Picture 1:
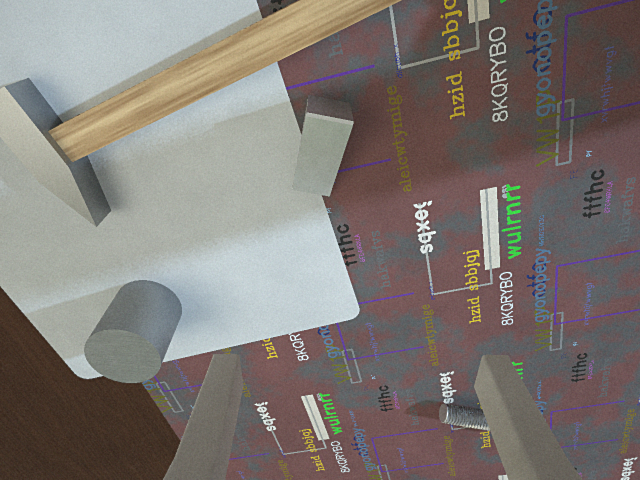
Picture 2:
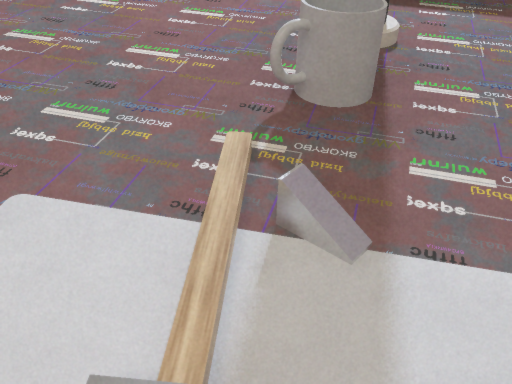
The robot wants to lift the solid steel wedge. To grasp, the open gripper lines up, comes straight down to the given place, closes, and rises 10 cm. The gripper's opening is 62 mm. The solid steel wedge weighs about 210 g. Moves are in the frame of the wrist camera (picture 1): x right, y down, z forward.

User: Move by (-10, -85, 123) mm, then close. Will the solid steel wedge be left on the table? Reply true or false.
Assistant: false

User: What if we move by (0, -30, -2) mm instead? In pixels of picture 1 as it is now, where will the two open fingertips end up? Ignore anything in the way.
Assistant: (240, 256) and (480, 257)

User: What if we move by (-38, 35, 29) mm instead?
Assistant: (142, 451) and (331, 451)

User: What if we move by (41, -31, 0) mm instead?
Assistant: (396, 253) and (633, 253)

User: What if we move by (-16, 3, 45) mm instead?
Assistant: (220, 342) and (390, 342)
